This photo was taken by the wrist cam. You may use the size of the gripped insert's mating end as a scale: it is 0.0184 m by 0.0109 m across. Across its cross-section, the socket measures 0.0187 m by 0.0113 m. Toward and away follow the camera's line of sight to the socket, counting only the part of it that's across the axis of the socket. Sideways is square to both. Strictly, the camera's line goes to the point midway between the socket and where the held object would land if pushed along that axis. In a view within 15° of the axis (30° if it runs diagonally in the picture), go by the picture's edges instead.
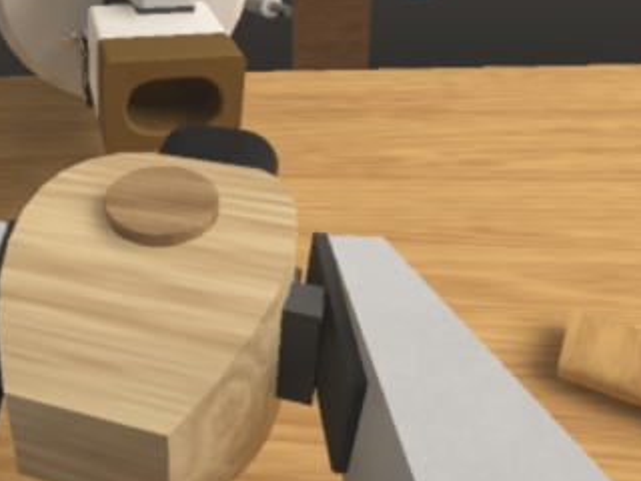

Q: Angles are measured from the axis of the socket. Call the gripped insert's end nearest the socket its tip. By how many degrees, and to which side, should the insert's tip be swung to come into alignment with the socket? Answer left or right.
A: 26 degrees, left
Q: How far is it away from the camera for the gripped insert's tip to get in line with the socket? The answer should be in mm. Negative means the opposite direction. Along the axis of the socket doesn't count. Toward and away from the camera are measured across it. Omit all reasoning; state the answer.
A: 3.4
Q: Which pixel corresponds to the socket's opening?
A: (174, 106)
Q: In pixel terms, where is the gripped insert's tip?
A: (221, 155)
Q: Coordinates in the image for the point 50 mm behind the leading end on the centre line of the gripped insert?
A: (100, 427)
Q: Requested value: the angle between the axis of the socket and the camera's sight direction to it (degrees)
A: 30°
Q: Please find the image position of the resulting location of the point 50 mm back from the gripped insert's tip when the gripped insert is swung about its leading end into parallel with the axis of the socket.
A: (363, 438)
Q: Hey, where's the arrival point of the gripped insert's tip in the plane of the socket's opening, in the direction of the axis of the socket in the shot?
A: (185, 84)
